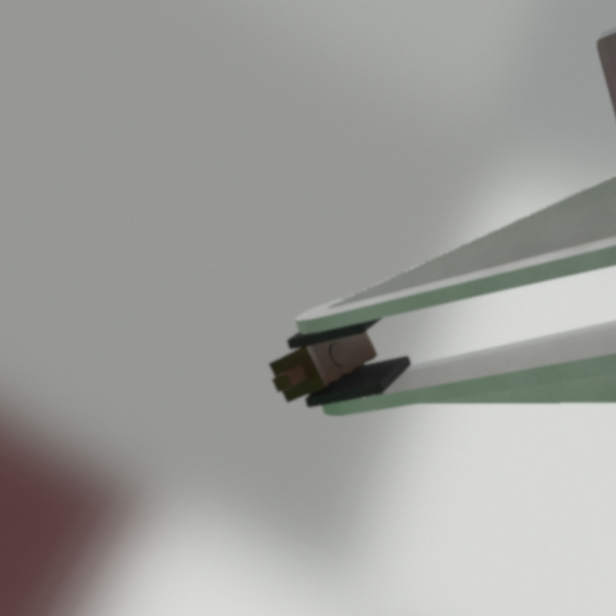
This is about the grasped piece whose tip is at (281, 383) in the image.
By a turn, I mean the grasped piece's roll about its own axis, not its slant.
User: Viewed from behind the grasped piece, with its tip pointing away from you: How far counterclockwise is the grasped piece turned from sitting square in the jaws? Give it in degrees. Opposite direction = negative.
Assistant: -12

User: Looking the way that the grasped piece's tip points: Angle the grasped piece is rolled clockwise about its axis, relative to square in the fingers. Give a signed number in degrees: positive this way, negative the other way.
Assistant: 12

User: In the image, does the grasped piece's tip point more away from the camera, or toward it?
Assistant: toward
